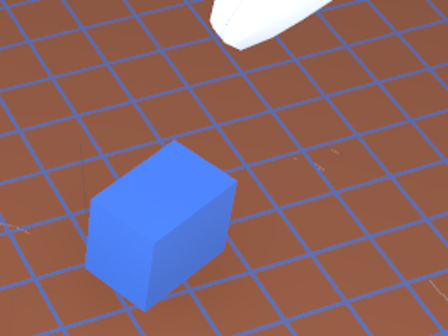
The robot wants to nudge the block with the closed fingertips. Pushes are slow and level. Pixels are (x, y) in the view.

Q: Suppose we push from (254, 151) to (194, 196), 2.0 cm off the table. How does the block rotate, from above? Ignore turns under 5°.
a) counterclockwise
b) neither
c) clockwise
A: b
